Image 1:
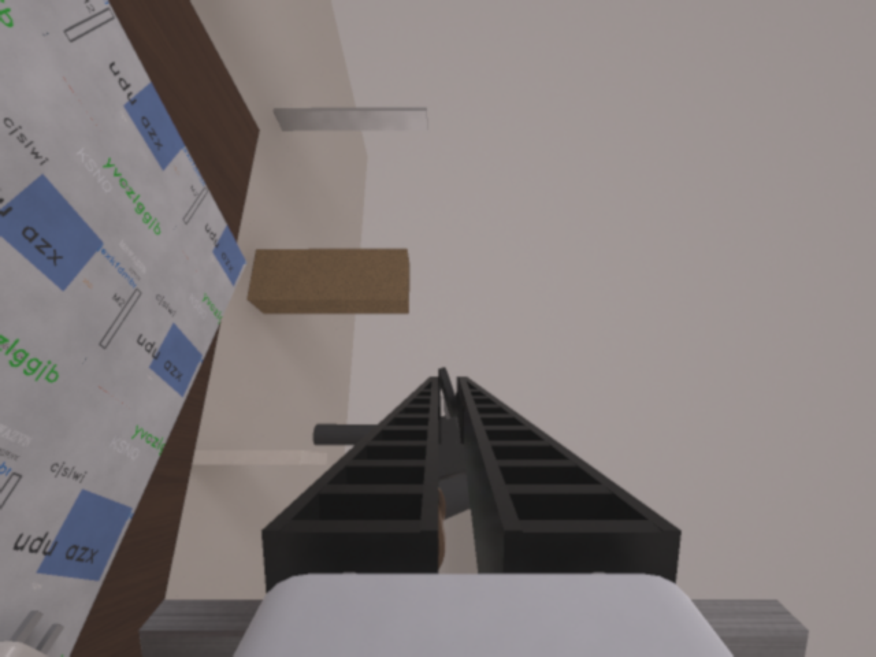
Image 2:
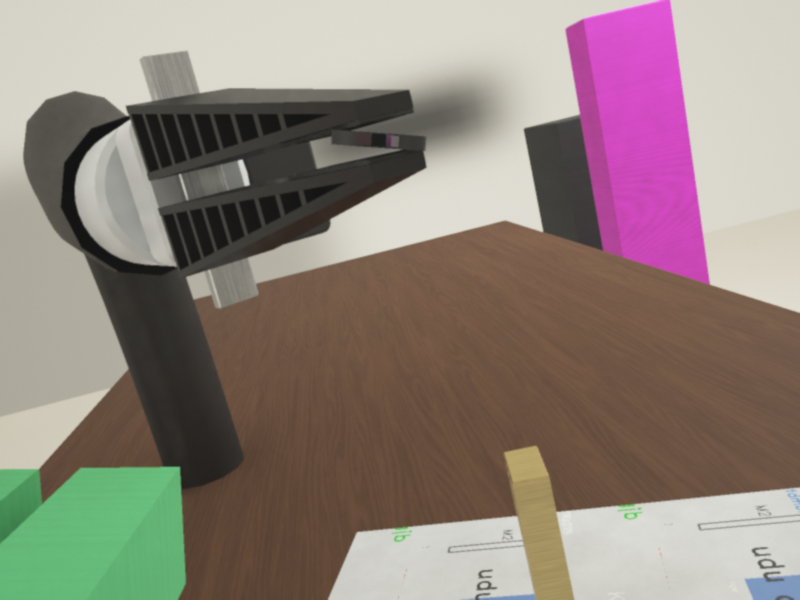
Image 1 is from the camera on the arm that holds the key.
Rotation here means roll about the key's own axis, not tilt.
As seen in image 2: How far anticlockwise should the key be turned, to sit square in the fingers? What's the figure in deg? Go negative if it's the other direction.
17

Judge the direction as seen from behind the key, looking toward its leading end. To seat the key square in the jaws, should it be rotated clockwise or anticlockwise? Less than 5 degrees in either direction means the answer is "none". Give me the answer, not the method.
clockwise

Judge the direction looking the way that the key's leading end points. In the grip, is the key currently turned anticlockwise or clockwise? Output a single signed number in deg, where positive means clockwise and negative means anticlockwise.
-17

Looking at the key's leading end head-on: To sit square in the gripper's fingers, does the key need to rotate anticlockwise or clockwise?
anticlockwise
